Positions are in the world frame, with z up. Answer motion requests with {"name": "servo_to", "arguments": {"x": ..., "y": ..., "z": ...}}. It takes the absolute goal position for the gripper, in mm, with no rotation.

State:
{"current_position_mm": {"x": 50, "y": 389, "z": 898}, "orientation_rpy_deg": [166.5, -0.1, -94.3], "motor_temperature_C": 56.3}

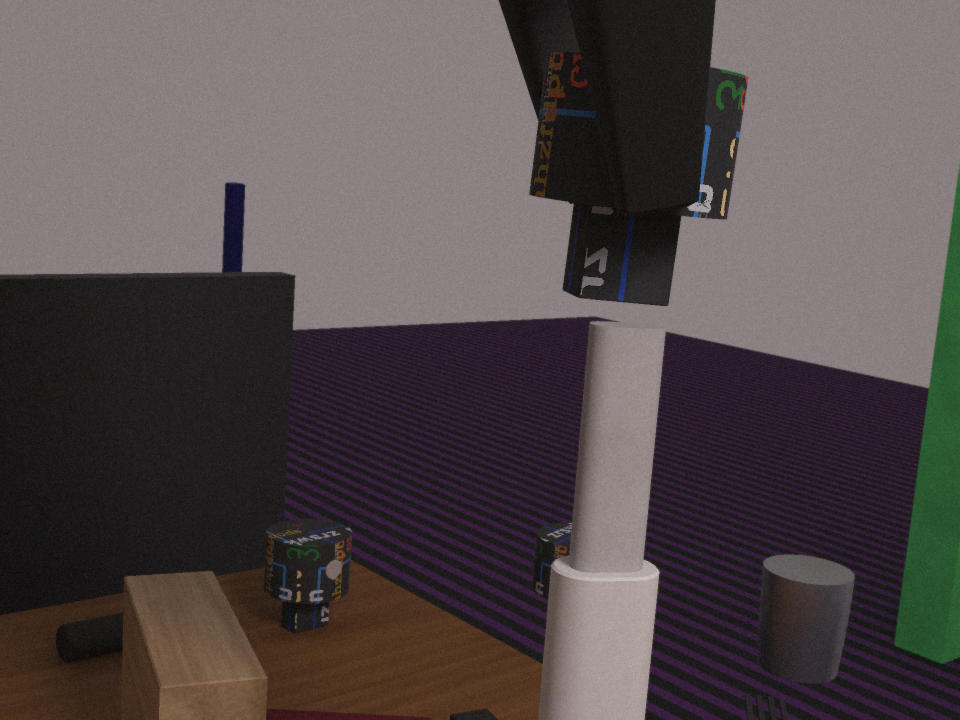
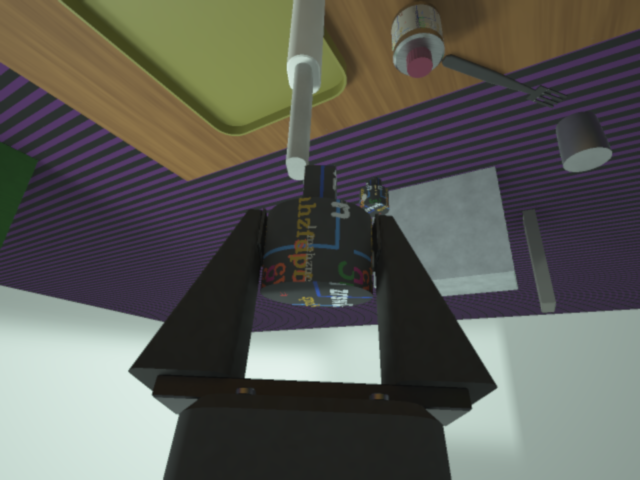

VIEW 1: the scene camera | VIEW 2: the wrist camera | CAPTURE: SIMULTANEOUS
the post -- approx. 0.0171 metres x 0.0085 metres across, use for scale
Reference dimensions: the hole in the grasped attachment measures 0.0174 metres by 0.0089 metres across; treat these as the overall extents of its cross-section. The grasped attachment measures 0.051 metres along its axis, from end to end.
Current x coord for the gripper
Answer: 50
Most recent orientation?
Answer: [166.5, -0.1, -94.3]
